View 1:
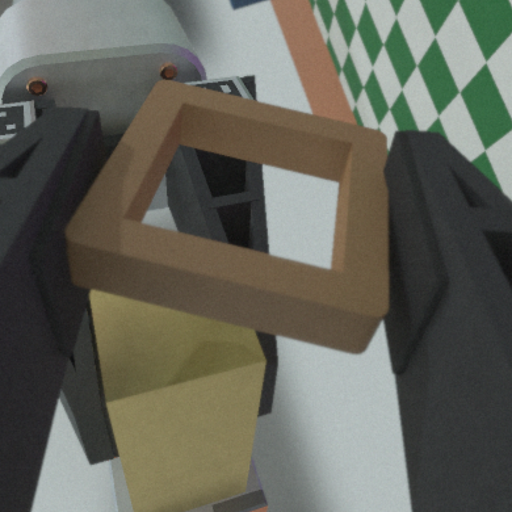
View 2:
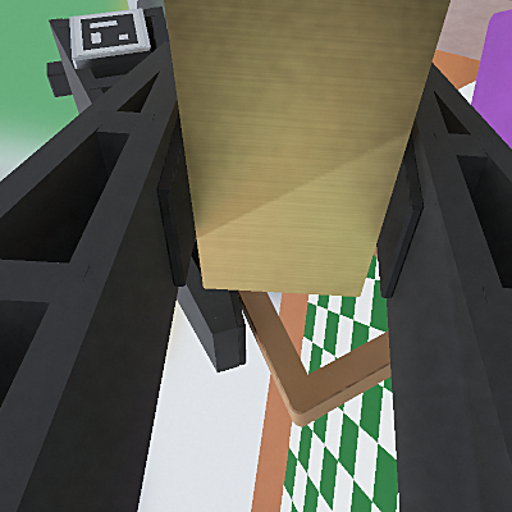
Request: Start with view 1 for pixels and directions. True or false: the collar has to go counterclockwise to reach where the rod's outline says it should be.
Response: True.
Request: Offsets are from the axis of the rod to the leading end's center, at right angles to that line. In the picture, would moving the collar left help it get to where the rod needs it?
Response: Yes
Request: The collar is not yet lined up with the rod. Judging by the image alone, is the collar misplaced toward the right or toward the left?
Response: Toward the right
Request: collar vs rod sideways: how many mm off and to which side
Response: 11 mm, right
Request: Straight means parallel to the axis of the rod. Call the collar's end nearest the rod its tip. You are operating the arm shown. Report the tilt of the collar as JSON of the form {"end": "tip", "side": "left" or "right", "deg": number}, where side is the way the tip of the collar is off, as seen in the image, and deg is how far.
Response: {"end": "tip", "side": "left", "deg": 6}
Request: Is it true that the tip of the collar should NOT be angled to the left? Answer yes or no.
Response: yes
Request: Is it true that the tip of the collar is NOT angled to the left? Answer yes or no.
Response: no
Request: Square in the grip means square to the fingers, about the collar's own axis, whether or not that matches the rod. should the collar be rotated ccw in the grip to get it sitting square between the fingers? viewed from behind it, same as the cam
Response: yes
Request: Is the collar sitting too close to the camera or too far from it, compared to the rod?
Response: Too far
